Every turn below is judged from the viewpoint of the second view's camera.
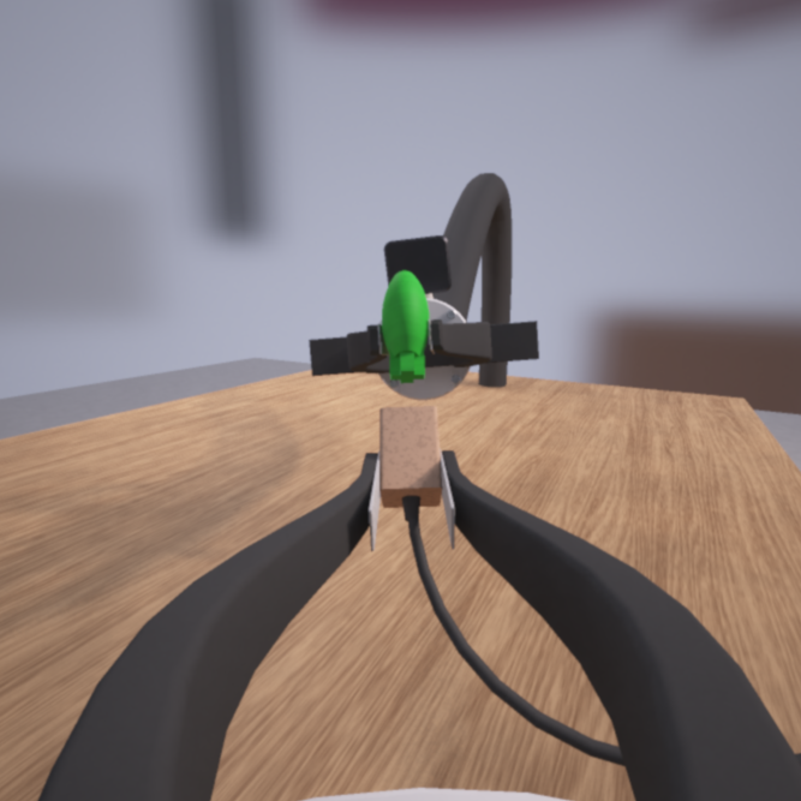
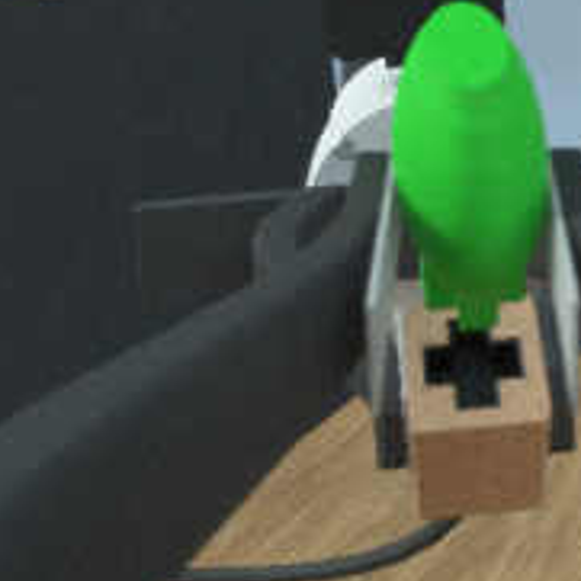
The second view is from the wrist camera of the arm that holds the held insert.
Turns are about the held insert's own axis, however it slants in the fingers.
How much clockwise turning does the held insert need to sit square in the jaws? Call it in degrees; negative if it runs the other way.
6.6
